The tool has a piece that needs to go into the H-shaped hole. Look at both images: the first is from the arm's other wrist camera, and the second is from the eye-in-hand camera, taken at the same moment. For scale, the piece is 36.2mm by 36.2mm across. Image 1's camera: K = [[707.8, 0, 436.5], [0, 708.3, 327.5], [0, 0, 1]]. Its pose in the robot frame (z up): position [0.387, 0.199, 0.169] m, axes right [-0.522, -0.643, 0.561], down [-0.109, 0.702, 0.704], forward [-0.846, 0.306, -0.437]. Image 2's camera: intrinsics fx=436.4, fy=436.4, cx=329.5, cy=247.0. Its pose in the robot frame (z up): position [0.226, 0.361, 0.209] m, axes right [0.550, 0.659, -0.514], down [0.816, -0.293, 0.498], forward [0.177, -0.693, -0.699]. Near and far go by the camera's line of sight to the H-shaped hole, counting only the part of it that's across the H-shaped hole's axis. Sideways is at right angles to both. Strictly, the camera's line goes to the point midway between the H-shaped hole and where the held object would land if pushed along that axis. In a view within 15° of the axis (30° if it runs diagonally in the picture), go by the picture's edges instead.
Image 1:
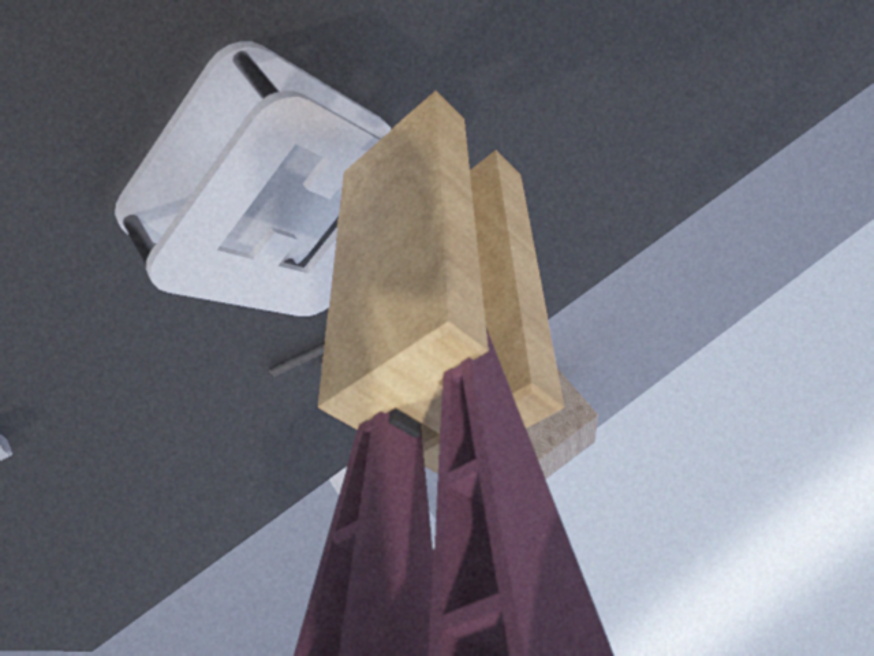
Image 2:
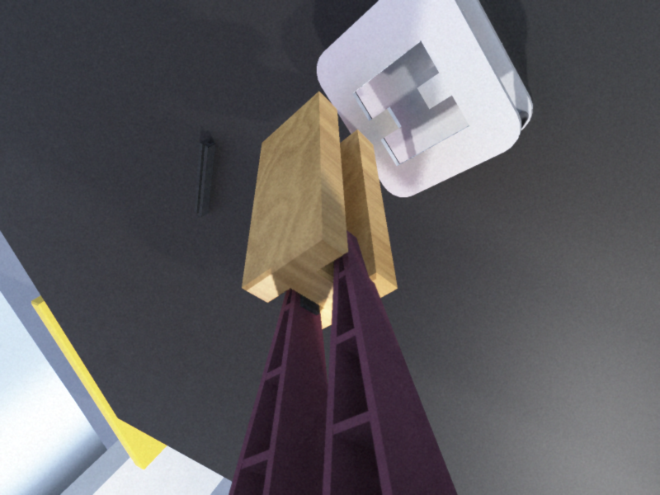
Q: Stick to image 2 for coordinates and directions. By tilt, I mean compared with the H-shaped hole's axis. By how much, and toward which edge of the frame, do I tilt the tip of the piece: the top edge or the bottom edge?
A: 29° toward the bottom edge
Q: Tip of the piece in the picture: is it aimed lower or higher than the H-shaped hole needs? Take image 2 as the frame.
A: higher
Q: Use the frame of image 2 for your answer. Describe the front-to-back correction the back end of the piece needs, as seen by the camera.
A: Leaning away from the camera
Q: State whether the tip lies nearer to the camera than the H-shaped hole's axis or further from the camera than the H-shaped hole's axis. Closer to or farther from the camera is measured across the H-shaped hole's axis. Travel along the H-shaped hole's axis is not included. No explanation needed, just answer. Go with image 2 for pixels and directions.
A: further
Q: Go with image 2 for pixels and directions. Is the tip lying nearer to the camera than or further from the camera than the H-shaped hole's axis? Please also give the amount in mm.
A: further, 37 mm
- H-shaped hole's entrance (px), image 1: (302, 215)
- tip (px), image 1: (432, 170)
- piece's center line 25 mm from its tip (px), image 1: (434, 224)
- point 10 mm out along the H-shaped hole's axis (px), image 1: (318, 236)
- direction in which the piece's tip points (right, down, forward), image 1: [-0.03, -0.73, 0.69]
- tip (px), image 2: (317, 142)
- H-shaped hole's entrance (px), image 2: (407, 108)
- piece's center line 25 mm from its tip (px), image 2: (318, 175)
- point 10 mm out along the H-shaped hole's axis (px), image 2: (398, 115)
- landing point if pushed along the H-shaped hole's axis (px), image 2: (338, 129)
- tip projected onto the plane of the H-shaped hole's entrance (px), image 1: (396, 132)
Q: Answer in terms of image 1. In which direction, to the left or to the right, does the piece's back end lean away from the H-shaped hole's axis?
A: left
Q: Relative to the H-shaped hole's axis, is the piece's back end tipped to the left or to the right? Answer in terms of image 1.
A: left
